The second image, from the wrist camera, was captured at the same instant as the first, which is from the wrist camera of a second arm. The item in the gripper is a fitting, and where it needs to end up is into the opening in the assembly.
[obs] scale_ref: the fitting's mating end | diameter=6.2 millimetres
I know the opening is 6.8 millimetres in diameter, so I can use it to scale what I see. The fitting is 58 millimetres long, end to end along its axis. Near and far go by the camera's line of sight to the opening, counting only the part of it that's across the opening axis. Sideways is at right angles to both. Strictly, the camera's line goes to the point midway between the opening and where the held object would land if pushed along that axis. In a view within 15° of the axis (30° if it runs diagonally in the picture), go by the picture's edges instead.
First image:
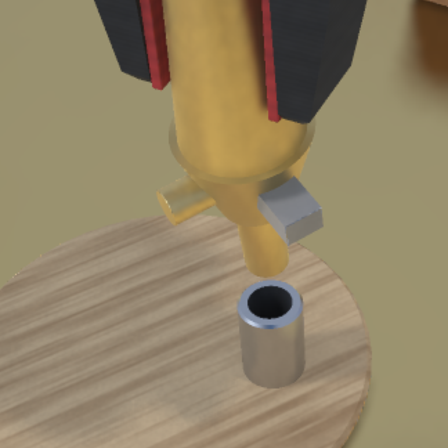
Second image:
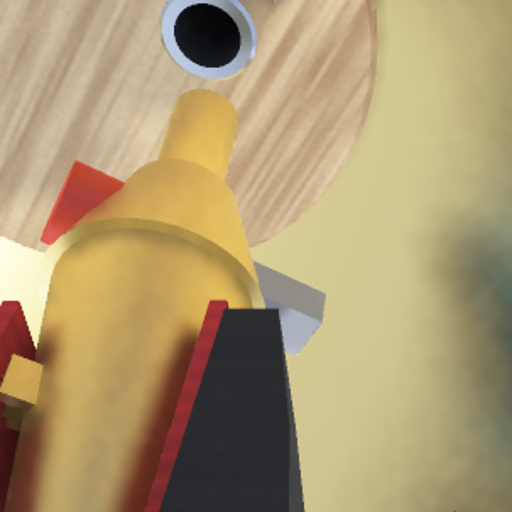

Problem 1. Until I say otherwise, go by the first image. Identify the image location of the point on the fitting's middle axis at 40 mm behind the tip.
[224, 40]
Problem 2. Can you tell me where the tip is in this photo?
[267, 260]
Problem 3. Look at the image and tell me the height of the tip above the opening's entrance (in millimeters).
12.1 mm
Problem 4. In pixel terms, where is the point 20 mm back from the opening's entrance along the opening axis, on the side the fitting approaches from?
[263, 202]
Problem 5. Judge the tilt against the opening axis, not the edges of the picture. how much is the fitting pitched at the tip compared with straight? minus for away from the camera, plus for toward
-7°
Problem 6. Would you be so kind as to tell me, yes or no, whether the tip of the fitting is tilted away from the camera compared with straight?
Yes
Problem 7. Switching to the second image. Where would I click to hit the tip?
[206, 115]
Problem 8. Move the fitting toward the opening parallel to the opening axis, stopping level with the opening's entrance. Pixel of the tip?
[227, 63]
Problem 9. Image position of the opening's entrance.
[207, 36]
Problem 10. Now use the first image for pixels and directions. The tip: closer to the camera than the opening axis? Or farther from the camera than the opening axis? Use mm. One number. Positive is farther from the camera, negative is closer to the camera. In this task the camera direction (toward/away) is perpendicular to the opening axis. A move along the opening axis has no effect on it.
-3.4
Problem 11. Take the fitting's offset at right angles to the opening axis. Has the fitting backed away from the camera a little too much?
No
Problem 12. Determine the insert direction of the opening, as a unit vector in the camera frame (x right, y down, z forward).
[0.03, 0.67, 0.74]
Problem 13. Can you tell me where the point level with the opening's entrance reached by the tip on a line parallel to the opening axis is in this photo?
[271, 318]
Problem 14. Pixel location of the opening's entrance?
[270, 302]
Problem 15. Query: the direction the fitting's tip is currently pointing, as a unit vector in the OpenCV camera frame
[0.10, 0.56, 0.82]
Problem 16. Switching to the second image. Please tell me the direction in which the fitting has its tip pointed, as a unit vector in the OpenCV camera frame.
[-0.01, -0.76, 0.65]
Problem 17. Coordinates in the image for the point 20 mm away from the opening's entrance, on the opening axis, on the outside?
[167, 123]
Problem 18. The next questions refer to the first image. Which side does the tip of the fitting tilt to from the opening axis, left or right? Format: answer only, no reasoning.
Right
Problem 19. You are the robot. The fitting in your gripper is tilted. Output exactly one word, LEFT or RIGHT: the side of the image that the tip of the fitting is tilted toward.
RIGHT
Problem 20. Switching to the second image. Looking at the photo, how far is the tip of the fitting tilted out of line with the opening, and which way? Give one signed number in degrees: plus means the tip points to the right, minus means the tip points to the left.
-4°
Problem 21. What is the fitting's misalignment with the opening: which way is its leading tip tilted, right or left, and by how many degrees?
Left, 4 degrees
